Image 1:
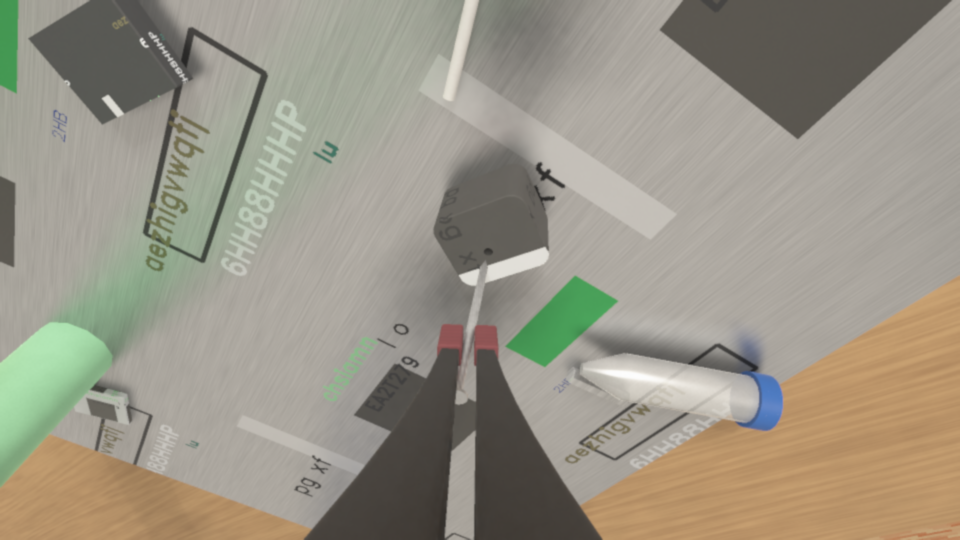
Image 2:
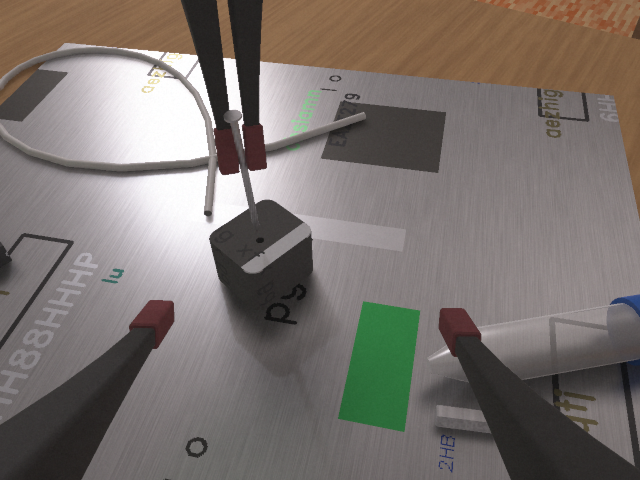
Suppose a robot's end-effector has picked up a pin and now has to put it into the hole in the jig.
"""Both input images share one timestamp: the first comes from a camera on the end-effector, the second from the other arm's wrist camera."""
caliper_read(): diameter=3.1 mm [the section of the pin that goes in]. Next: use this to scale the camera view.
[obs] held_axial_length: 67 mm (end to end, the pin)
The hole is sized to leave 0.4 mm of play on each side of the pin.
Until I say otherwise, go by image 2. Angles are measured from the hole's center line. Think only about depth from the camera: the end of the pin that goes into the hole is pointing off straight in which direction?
Away from the camera

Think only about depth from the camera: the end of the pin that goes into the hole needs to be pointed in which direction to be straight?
Toward the camera

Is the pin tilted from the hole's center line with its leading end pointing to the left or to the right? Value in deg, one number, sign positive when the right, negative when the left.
2

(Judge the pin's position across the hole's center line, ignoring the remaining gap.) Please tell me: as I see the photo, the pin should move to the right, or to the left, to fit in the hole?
To the right

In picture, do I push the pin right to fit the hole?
Yes
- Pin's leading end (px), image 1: [485, 260]
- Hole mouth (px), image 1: [488, 251]
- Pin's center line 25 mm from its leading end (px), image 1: [476, 302]
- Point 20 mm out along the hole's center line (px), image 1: [484, 281]
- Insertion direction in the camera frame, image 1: [0.09, -0.60, 0.80]
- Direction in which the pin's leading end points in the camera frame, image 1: [0.14, -0.63, 0.77]
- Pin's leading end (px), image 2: [257, 231]
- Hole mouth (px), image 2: [260, 240]
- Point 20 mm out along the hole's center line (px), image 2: [255, 209]
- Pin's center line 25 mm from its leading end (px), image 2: [249, 193]
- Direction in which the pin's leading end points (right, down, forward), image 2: [0.06, 0.64, 0.77]
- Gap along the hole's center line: 6.4 mm
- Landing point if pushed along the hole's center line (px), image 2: [258, 240]
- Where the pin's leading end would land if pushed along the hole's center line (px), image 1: [486, 251]
